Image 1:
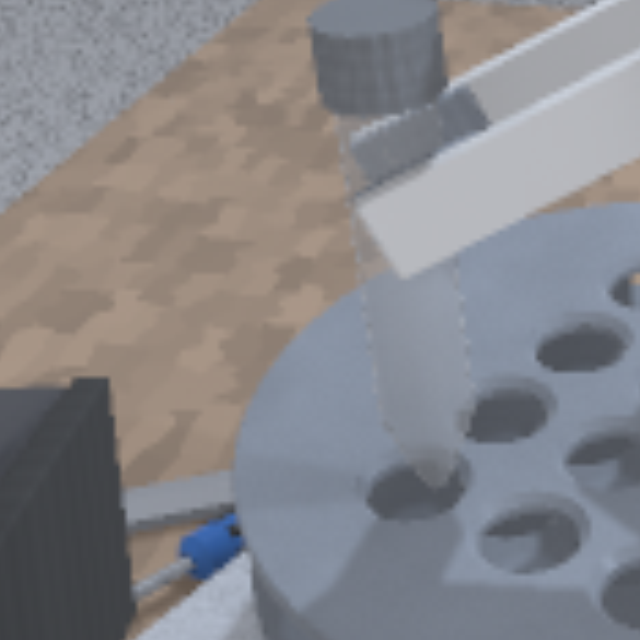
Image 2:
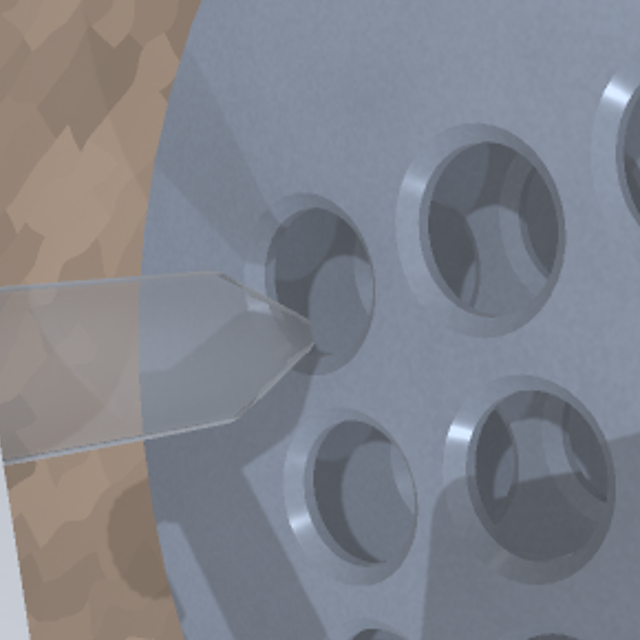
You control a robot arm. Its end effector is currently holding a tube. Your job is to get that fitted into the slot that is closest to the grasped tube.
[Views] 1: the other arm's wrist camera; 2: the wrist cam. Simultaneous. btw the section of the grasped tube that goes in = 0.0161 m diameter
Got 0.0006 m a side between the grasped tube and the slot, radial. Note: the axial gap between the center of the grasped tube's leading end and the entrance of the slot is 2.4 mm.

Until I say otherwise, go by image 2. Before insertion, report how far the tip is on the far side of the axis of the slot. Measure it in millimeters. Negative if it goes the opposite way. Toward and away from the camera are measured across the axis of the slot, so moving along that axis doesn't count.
0
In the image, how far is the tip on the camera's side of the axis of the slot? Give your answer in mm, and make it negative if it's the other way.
0
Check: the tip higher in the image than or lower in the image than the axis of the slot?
lower
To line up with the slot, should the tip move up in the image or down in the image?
up
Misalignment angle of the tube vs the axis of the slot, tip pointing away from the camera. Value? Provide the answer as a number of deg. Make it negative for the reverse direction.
+1.7
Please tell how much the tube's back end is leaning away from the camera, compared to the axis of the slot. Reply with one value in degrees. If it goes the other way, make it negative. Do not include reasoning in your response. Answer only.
-1.7
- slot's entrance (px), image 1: (413,482)
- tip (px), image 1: (436,481)
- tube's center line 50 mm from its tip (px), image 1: (401,223)
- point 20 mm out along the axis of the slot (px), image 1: (400,387)
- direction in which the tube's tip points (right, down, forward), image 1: [0.11, 0.91, 0.41]
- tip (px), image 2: (302,334)
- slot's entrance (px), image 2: (306,284)
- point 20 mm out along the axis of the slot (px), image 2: (176,304)
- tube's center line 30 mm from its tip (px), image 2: (93,363)
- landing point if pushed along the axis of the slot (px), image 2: (316,332)
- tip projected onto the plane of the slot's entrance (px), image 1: (438,492)
